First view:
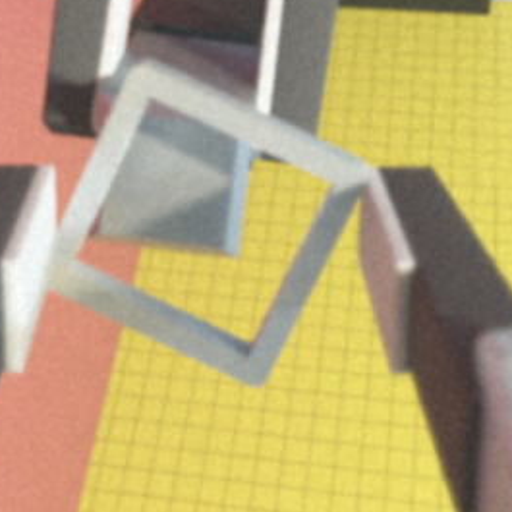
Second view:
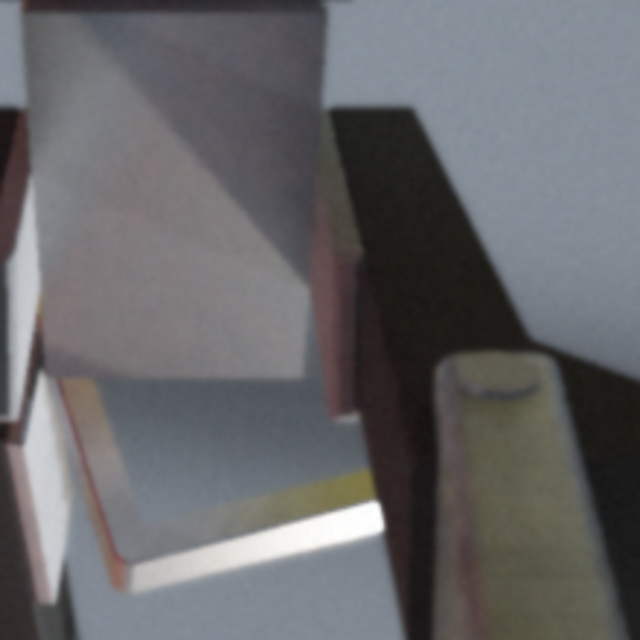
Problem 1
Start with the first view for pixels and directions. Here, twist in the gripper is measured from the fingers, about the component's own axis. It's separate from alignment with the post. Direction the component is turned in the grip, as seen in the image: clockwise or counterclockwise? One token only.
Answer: clockwise

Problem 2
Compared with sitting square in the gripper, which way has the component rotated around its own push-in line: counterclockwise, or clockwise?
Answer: It has rotated clockwise, by 24.3 degrees.

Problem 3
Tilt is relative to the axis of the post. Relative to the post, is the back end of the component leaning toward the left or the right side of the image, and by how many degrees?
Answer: Toward the left side, 3.6 degrees

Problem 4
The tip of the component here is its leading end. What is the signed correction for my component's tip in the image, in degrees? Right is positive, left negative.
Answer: -3.6°

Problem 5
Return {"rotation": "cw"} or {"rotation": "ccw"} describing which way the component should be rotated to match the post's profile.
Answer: {"rotation": "ccw"}

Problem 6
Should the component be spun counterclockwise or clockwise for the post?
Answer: Counterclockwise

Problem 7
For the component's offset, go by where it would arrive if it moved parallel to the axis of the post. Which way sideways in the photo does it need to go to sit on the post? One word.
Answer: left
